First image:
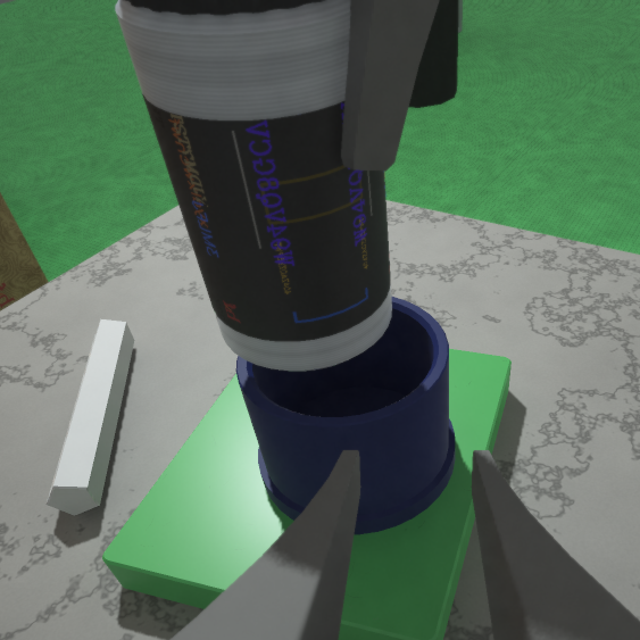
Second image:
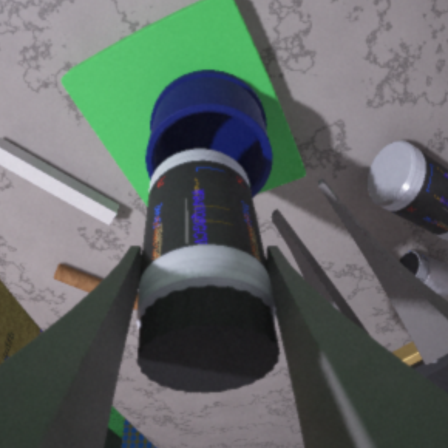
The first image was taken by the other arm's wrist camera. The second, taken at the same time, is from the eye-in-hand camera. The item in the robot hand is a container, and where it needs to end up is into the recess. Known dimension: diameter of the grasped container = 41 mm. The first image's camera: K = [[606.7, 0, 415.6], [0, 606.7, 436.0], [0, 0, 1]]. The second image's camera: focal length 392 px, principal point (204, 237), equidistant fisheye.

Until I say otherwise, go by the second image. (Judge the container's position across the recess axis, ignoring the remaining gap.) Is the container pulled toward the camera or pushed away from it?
pushed

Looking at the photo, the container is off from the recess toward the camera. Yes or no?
No

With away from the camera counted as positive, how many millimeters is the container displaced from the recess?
6 mm

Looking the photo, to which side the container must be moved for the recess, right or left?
Right

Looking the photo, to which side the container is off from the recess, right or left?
Left

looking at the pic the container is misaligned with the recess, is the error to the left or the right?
to the left

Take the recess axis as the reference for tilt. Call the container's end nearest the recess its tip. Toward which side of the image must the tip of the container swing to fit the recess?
Right
